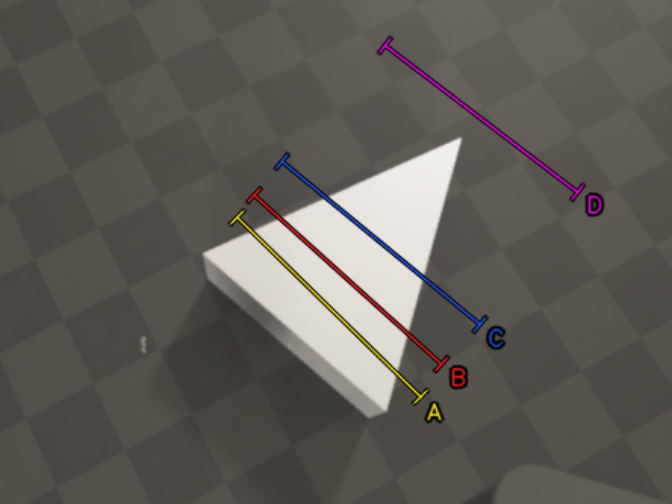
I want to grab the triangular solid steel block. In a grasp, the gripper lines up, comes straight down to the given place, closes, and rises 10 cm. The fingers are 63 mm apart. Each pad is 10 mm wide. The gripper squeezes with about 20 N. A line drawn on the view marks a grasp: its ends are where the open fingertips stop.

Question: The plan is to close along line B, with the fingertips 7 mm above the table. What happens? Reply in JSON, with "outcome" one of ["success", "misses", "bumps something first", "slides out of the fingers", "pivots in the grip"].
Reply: {"outcome": "success"}
